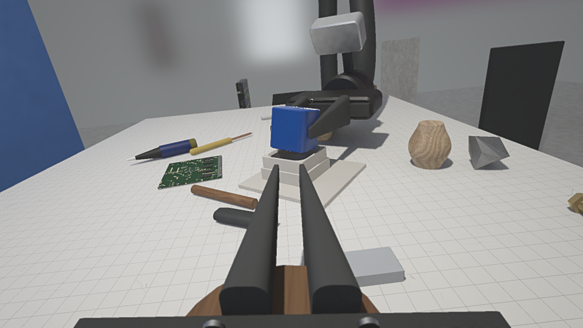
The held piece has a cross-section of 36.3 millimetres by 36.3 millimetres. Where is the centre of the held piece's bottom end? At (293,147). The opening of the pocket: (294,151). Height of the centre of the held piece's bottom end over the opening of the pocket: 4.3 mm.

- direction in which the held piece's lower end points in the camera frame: [-0.07, 0.96, 0.27]
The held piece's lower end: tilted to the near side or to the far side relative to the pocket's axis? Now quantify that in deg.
near side, 6 deg
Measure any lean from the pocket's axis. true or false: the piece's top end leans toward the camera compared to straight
false
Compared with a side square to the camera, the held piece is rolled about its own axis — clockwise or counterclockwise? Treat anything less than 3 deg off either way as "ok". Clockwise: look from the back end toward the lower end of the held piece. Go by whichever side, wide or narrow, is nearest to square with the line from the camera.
clockwise
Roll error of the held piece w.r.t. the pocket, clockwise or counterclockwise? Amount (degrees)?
counterclockwise, 6 deg
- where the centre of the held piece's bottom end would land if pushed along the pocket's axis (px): (294,151)
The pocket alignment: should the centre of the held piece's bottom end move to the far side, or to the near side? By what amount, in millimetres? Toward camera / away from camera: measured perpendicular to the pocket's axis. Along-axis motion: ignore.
Hard to tell from this view: probably between 8.0 mm to the near side and 4.0 mm to the far side. A closer look or another angle would help.
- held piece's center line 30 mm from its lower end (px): (296,115)
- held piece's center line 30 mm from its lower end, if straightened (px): (290,116)
